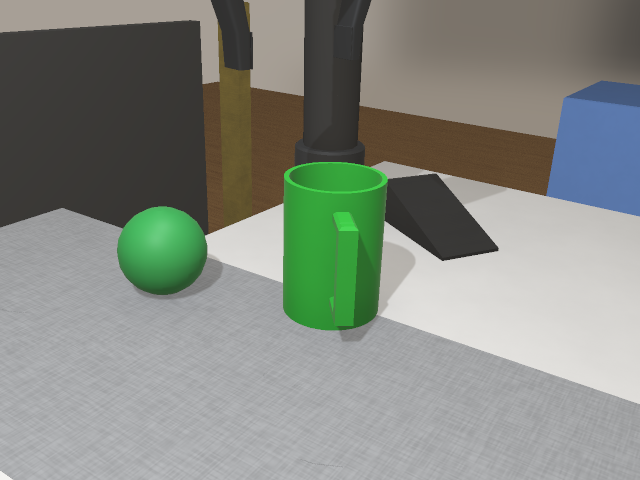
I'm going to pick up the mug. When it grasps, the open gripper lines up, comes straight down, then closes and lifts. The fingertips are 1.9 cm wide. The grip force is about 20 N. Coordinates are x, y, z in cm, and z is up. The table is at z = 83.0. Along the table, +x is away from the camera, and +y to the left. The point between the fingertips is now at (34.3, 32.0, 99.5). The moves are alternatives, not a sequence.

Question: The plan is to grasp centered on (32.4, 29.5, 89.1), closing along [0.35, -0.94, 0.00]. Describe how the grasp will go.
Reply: A finger catches its edge, and pushes it aside.

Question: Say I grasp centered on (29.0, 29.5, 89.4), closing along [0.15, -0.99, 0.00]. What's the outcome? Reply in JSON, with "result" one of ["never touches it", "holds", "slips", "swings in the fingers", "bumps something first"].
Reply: {"result": "holds"}

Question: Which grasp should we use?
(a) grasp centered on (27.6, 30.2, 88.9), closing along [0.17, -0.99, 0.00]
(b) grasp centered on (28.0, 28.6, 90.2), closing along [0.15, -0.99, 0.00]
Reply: (b)

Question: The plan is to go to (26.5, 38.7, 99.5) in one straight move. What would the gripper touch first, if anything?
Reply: Nothing

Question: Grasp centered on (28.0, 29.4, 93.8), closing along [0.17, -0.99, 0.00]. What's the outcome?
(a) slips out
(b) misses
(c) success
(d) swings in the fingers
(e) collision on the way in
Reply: b

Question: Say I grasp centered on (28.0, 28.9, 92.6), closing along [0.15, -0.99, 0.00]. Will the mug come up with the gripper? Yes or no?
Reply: Yes
